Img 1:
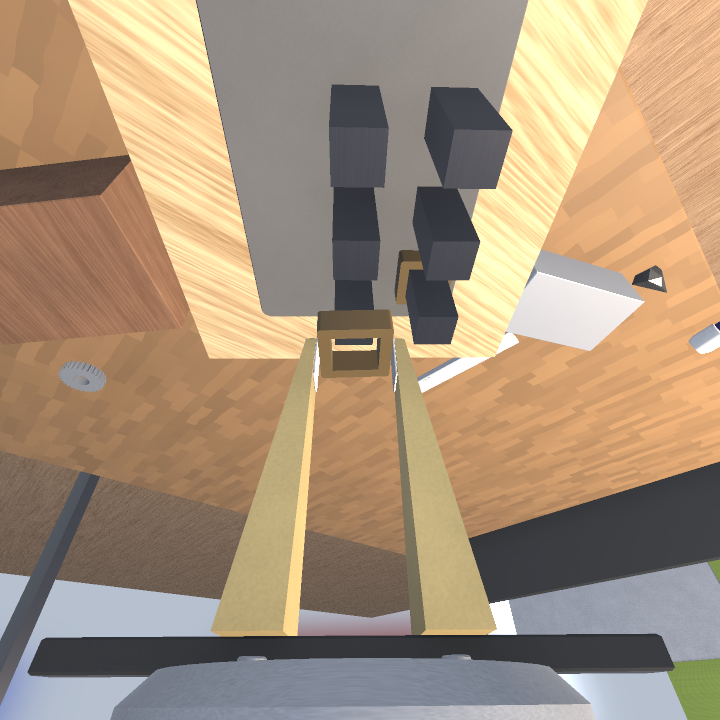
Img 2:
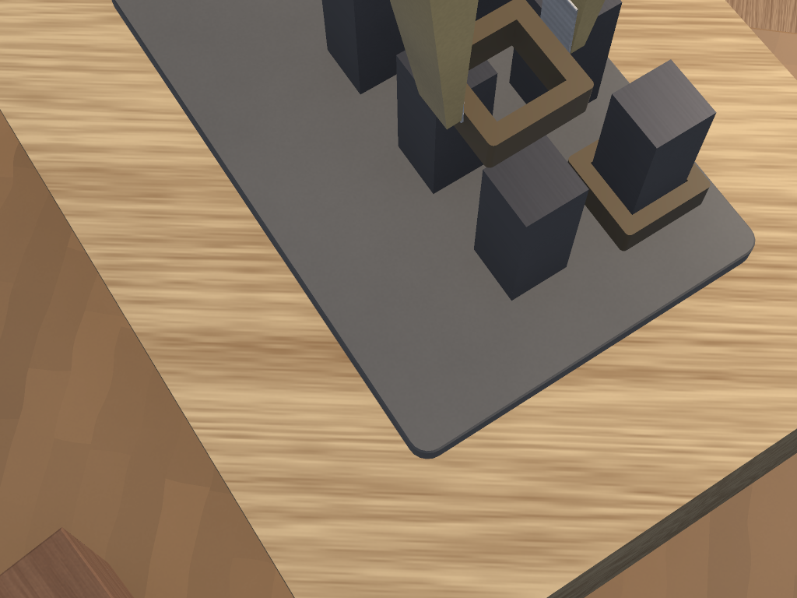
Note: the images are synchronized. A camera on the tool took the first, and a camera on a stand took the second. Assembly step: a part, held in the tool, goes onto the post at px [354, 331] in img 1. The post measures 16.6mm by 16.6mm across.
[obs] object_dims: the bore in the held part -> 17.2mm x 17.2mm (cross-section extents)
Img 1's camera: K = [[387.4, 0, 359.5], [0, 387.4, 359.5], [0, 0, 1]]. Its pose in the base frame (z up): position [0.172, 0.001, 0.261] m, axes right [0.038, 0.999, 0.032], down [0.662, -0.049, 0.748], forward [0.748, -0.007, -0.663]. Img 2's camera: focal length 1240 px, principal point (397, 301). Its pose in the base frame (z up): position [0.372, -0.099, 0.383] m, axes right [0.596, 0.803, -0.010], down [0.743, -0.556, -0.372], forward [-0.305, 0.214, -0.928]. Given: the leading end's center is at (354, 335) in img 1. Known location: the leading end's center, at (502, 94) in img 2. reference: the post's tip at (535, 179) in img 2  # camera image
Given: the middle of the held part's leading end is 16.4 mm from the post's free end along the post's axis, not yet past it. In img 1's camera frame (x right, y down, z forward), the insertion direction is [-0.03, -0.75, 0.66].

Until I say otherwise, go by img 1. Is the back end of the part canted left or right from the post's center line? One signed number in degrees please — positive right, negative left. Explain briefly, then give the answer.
Leading end at (354, 335)
10 mm back along its center line: (355, 355)
If it were straight, that would be at (355, 355)
The difference has a component of 0.4 px right
At about 2.82 px/mm, that's 0.4 / 2.82 = 0.1 mm
Its back end leans asin(0.1 / 10) = 1° that way, so its leading end points left
Answer: 1
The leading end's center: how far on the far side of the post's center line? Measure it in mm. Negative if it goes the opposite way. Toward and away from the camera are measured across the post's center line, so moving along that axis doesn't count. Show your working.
Img 1: leading end at (354, 335), post at (354, 331)
Img 2: leading end at (502, 94), post at (535, 179)
Let g be the gap along the axis, d the offset away from img 1's camera, and s the offset to the right in img 1
s ≈ 0.0 mm
In img 1 it looks 1.5 mm out along the axis: 0.7 g + 0.72 d = 1.5
In img 2 it looks 16.0 mm out along the axis: 0.47 g - 0.6 d + 0.65 s = 16.0
Solving: g = 16.4 mm, d = -13.8 mm
Answer: -13.8
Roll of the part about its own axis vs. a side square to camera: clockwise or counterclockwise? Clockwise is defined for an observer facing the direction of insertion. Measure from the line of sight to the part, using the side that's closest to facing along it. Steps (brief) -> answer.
Across its leading end, its midline runs from (319, 336) to (388, 334)
Square to the camera, that would run from (319, 337) to (389, 333)
So it's rolled about 2° clockwise
Answer: clockwise
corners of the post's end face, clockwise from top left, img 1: (334, 316), (374, 316), (372, 344), (335, 344)
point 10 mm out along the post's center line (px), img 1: (354, 348)
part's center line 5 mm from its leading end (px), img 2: (504, 81)
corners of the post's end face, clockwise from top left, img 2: (482, 169), (544, 133), (589, 189), (526, 227)
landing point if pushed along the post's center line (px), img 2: (497, 133)
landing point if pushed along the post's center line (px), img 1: (353, 306)
